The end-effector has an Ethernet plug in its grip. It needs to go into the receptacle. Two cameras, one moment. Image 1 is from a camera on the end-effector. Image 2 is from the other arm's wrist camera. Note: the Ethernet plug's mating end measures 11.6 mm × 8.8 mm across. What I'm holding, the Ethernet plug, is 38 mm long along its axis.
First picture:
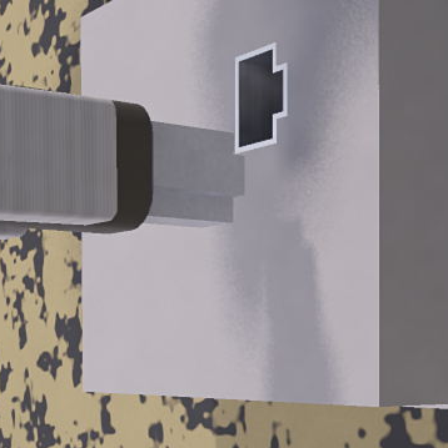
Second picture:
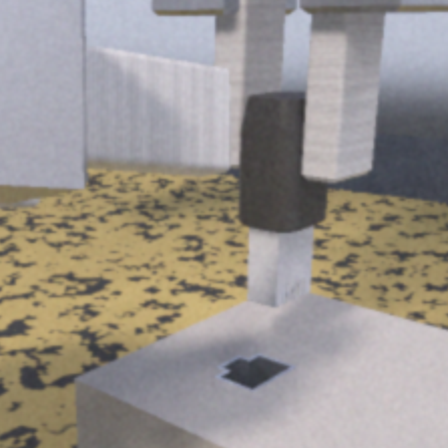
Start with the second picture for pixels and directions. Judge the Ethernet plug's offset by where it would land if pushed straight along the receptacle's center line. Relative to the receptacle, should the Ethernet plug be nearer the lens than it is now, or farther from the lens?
Nearer
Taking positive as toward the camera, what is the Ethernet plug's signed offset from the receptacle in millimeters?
-13.2 mm
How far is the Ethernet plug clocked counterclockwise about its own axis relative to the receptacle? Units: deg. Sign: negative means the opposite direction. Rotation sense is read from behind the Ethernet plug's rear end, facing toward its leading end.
-0.7
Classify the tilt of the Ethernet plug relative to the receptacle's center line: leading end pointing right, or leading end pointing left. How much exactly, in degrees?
0.9° right
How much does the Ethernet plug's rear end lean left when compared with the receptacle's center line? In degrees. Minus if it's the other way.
0.9
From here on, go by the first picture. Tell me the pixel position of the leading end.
(218, 181)
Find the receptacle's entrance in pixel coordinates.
(255, 99)
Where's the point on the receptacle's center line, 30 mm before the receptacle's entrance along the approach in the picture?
(70, 69)
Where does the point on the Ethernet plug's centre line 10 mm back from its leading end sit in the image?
(157, 174)
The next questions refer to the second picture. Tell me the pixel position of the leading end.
(279, 296)
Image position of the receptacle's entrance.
(256, 372)
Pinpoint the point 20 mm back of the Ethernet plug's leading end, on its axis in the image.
(283, 195)
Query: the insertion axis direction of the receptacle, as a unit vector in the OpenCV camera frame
[0.01, 0.93, 0.36]
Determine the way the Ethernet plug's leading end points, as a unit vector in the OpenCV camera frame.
[0.03, 0.94, 0.35]
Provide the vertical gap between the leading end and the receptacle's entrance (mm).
10.1
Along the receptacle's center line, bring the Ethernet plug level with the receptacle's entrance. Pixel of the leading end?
(276, 343)
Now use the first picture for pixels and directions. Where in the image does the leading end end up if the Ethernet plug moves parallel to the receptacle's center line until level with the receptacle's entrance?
(276, 187)
